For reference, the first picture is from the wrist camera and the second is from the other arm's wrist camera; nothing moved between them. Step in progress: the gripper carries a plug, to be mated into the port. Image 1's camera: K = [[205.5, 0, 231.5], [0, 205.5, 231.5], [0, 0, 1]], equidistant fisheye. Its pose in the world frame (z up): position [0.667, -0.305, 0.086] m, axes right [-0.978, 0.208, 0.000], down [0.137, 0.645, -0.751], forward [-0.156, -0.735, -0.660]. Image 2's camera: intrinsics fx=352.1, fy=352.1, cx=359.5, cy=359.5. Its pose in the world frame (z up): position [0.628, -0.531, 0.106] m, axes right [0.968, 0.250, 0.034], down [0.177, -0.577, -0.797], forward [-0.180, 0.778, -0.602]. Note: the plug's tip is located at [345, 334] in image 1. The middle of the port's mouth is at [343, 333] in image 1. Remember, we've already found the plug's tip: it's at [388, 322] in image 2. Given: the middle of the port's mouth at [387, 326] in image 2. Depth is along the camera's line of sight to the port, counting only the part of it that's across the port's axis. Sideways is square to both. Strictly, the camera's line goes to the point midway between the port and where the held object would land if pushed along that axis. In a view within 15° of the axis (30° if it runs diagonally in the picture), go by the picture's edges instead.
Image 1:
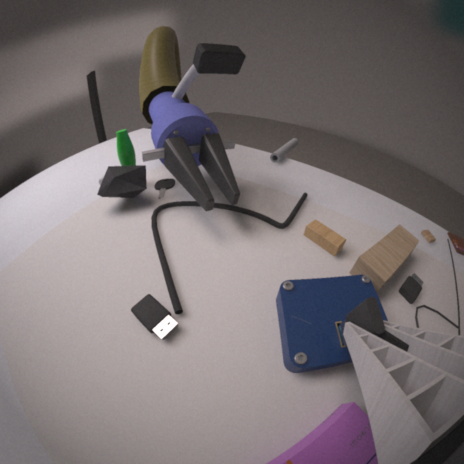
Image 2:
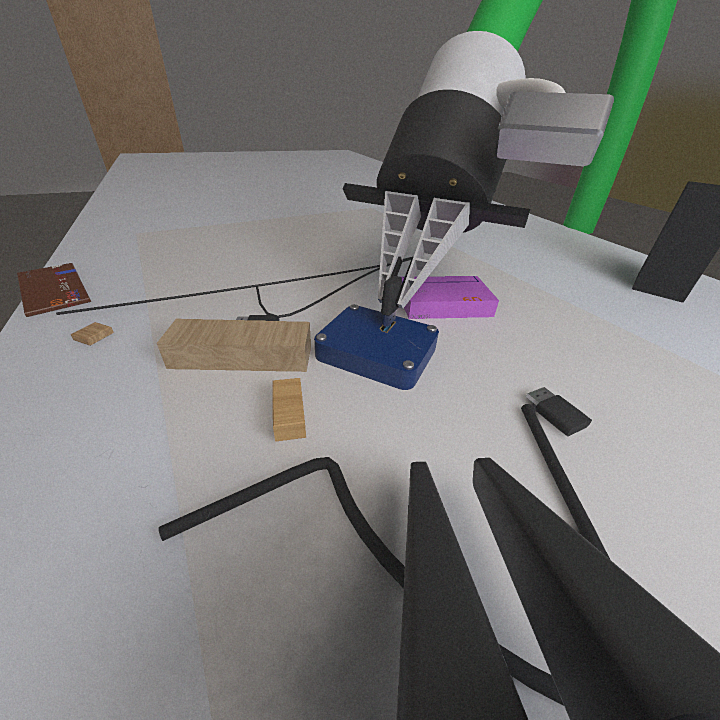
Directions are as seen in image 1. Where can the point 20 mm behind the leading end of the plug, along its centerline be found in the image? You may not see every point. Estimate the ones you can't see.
[363, 322]

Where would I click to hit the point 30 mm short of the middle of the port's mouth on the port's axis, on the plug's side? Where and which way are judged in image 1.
[369, 308]

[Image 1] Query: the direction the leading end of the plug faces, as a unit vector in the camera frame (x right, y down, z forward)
[-0.02, 0.67, 0.74]

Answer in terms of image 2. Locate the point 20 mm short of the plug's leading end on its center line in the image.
[391, 295]

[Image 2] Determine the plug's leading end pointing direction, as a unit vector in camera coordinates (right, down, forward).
[-0.07, 0.86, 0.51]

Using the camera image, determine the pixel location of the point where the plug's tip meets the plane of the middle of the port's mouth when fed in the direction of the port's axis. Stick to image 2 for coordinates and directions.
[388, 325]

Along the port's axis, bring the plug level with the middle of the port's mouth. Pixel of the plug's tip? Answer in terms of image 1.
[343, 335]

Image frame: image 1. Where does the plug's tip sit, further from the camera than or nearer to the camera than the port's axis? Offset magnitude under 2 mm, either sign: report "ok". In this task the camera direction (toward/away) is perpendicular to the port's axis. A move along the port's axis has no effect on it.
ok

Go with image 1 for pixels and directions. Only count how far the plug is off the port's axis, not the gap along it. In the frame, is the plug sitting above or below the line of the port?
Below

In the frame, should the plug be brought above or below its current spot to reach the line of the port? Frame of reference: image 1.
Above

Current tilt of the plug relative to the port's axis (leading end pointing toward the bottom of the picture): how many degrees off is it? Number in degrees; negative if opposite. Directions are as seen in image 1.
-6

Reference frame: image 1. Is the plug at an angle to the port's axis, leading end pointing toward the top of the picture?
Yes

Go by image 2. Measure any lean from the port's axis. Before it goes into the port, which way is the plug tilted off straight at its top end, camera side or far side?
Far side

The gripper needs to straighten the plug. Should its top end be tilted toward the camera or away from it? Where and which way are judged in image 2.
toward
